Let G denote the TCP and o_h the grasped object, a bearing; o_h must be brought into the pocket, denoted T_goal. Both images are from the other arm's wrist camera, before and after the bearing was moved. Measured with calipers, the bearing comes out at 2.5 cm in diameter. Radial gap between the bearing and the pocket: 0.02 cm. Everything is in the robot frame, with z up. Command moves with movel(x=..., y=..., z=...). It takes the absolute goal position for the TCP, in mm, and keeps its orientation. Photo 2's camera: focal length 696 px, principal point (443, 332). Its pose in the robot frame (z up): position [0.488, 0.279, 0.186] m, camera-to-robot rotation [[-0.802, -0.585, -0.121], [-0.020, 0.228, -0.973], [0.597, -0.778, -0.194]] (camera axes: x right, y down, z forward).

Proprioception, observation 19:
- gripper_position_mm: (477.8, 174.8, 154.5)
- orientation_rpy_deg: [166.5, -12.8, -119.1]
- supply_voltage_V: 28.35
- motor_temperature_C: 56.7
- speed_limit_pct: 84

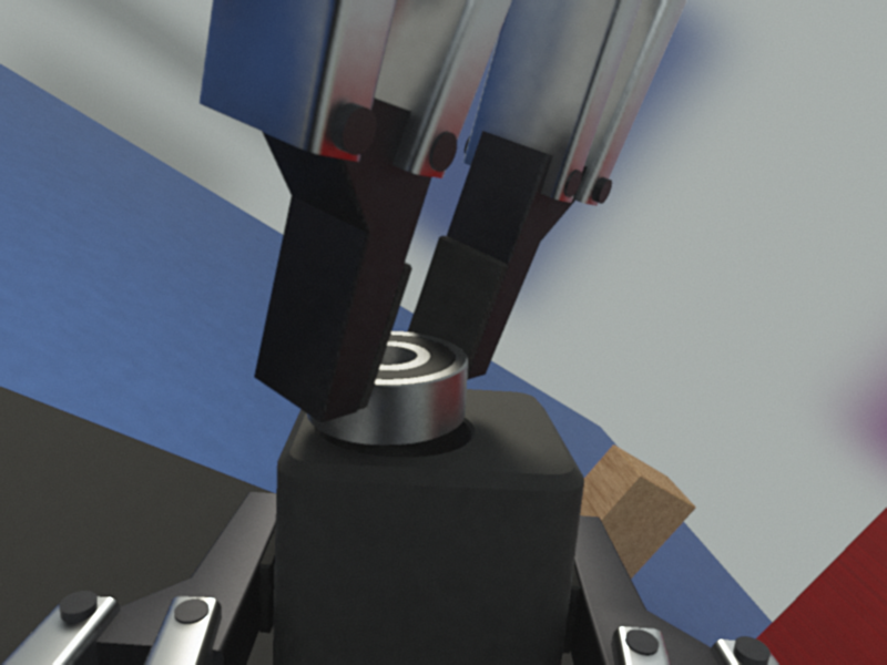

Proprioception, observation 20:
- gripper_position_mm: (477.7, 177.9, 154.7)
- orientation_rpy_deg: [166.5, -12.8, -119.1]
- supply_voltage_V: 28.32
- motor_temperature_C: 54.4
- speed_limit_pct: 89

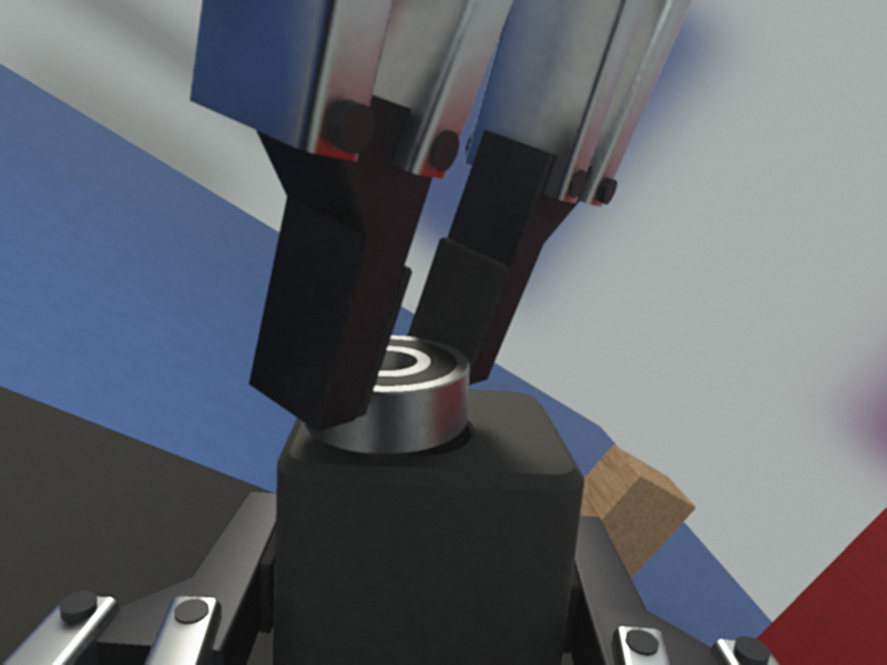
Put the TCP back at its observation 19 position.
movel(x=477.8, y=174.8, z=154.5)

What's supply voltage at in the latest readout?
28.32 V

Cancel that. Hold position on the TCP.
movel(x=477.7, y=177.9, z=154.7)
